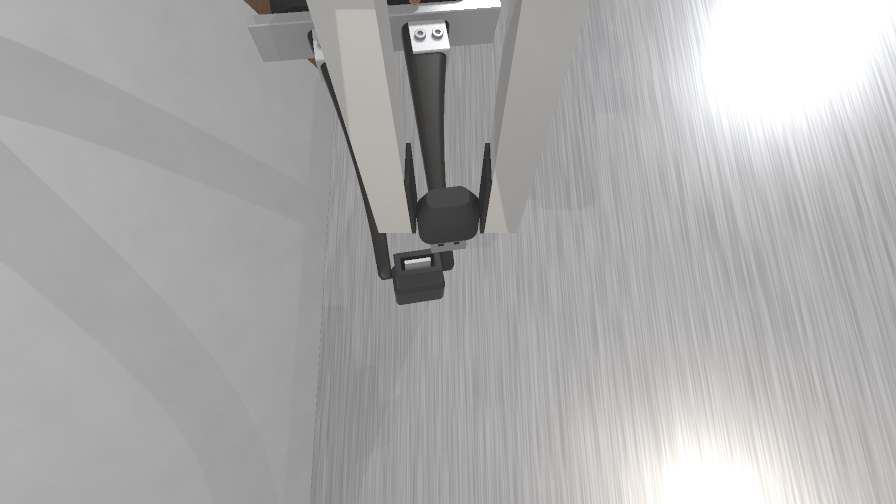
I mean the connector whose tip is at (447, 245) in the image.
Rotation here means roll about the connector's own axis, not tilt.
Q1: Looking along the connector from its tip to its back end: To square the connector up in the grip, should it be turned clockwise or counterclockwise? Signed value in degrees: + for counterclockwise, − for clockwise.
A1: +8
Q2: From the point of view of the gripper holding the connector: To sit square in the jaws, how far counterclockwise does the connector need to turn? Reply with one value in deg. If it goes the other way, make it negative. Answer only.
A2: -8
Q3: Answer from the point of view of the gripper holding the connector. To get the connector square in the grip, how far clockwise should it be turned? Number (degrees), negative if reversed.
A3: +8
